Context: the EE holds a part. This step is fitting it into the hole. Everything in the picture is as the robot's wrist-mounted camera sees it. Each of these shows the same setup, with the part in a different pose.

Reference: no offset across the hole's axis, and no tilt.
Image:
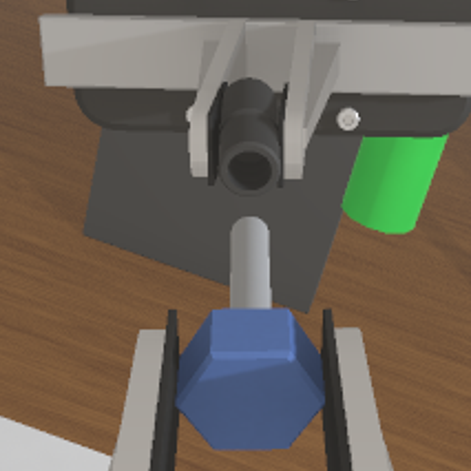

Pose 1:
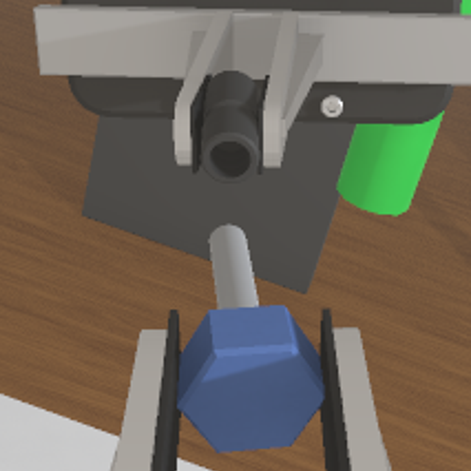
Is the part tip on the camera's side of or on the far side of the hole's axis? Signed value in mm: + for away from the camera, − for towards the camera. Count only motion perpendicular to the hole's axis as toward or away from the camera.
-2
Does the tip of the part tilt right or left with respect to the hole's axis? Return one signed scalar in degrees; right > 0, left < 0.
-6
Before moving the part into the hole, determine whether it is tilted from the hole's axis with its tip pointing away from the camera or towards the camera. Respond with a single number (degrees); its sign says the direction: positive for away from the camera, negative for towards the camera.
4
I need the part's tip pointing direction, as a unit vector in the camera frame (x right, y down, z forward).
[-0.15, -0.52, 0.84]

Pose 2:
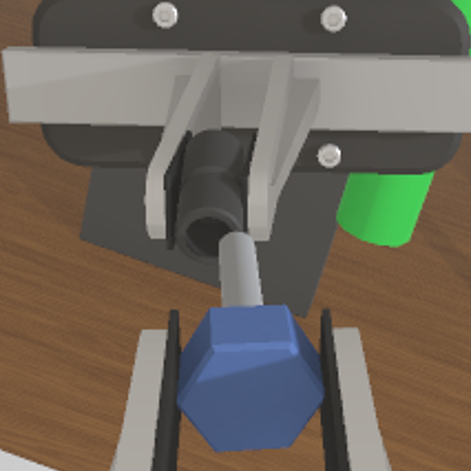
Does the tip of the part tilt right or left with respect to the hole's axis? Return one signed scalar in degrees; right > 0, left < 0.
-3
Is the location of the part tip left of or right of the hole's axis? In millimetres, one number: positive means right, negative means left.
3
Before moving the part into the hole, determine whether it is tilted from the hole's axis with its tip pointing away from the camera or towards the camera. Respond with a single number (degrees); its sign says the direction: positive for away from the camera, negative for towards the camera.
5
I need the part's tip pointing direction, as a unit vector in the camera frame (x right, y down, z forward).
[-0.11, -0.49, 0.86]

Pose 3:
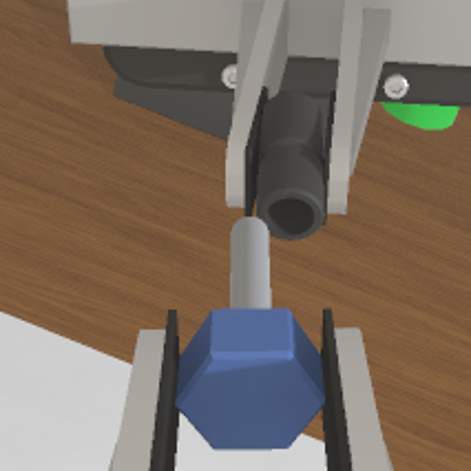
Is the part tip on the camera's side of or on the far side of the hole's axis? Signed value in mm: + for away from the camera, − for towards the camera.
0
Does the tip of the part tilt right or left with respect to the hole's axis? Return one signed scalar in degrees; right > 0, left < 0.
-2
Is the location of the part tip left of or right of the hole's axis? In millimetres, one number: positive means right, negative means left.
-5
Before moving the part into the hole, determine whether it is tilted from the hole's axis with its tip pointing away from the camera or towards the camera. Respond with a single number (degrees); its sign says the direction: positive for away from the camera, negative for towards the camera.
9
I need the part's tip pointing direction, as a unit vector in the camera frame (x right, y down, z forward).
[-0.05, -0.57, 0.82]

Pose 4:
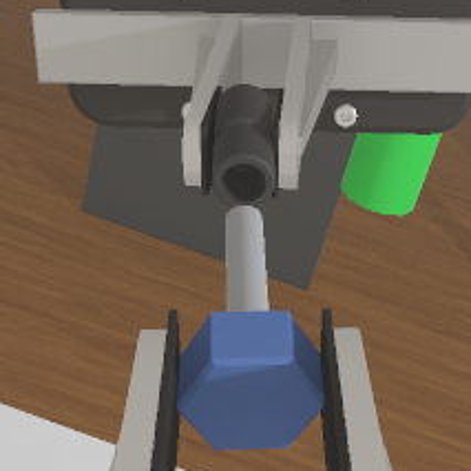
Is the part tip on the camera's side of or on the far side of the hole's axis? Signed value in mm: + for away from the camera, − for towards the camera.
-3
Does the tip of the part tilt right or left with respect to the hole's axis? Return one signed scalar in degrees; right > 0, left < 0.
-2
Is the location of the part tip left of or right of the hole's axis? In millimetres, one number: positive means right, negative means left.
0
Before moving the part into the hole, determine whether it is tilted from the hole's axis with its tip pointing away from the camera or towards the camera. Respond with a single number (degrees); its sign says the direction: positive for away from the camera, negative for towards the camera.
-2
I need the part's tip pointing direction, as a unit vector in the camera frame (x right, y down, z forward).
[-0.07, -0.62, 0.78]
